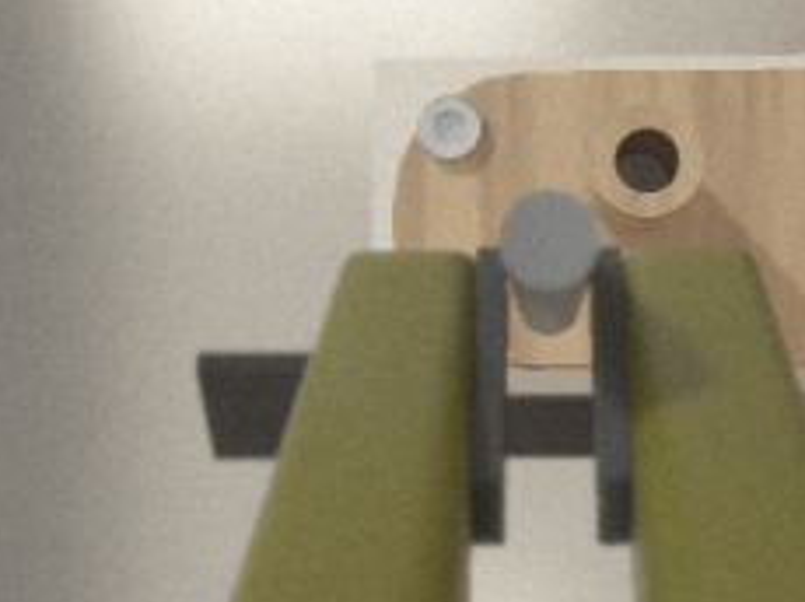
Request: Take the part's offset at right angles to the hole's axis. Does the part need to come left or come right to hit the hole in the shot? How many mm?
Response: Right, 8 mm

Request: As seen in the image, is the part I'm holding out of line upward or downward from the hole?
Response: downward
